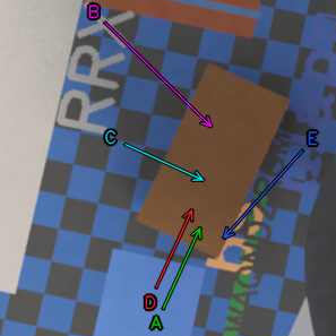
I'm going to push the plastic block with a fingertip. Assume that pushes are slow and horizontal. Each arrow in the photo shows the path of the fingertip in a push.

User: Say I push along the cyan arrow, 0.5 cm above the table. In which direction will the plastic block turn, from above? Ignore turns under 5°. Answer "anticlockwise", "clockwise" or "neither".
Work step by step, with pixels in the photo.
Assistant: The push goes from (125, 144) to (202, 179).
In the photo, it goes mostly right.
The center of mass is at (216, 159).
The push's line passes below the center of mass.
Pushing right, below the center of mass, turns it counterclockwise.
Answer: anticlockwise
